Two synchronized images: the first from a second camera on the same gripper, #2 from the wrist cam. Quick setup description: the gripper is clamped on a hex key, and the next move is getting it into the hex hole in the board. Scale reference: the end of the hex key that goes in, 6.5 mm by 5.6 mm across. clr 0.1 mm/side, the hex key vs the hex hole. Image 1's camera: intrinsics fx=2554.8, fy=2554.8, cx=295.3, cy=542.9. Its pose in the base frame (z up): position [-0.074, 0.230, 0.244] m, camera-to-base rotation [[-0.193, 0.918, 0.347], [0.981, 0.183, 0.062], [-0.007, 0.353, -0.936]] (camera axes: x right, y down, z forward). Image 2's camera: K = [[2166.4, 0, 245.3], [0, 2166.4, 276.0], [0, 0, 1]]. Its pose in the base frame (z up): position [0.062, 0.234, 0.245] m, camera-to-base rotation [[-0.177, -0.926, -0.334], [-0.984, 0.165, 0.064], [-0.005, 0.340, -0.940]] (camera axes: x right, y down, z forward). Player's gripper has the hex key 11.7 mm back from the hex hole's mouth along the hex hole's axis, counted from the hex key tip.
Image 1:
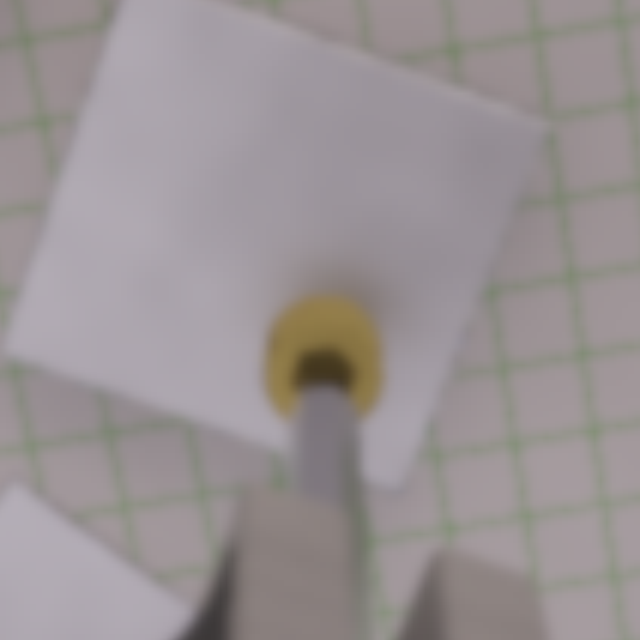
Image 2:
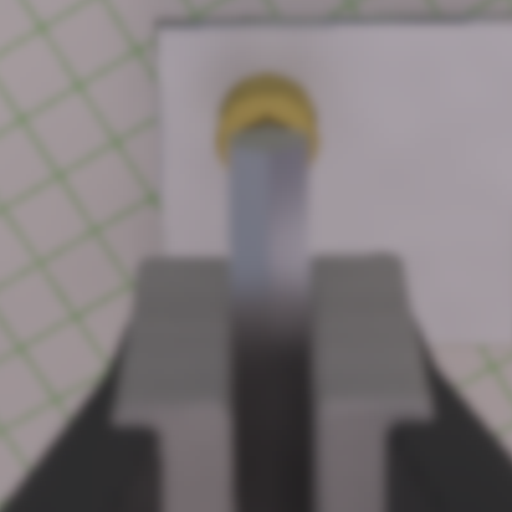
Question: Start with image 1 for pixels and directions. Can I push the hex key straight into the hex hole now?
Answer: Yes. It's lined up and straight, so push it straight in.
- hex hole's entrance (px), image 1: x=323, y=378
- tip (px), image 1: x=323, y=416
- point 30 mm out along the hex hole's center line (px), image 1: x=325, y=483
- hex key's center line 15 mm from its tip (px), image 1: x=324, y=469
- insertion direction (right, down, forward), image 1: [0.01, -0.35, 0.94]
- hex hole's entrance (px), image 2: x=267, y=143
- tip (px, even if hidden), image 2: x=268, y=174
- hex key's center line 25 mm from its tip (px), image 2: x=269, y=253
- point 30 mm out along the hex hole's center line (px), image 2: x=268, y=229
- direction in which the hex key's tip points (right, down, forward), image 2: [0.00, -0.35, 0.94]
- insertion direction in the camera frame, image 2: [0.00, -0.34, 0.94]
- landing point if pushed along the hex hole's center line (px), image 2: x=267, y=143
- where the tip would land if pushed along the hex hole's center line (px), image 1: x=323, y=378
